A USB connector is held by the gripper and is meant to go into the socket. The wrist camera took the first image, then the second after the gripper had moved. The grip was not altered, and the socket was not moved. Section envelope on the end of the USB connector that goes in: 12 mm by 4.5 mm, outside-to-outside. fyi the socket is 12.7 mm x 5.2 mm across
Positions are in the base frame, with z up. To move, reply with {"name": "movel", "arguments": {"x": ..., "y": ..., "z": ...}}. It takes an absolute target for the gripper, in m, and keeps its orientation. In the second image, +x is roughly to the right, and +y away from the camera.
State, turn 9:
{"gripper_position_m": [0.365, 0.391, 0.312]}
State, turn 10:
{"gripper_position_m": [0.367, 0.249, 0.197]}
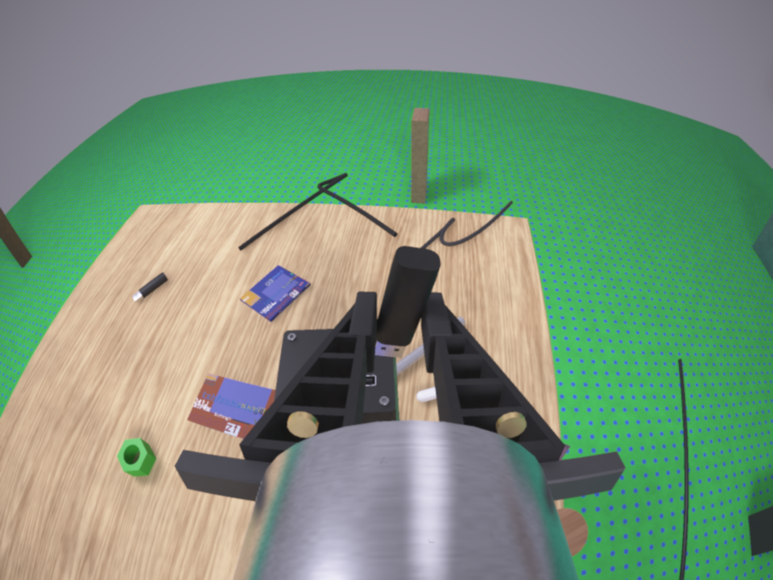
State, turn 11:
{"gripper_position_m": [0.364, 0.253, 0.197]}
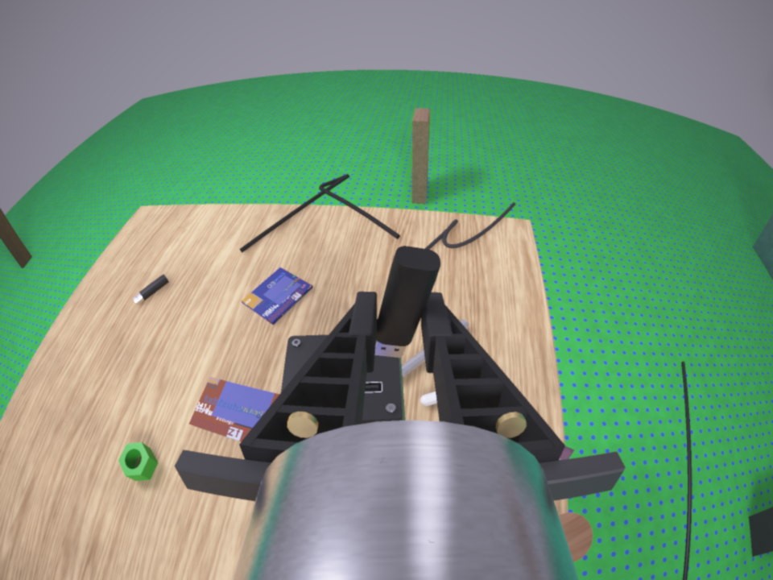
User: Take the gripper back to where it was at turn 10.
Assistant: {"name": "movel", "arguments": {"x": 0.367, "y": 0.249, "z": 0.197}}
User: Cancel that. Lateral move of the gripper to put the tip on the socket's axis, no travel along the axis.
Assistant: {"name": "movel", "arguments": {"x": 0.354, "y": 0.256, "z": 0.197}}
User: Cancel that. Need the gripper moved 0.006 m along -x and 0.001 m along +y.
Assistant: {"name": "movel", "arguments": {"x": 0.358, "y": 0.254, "z": 0.197}}
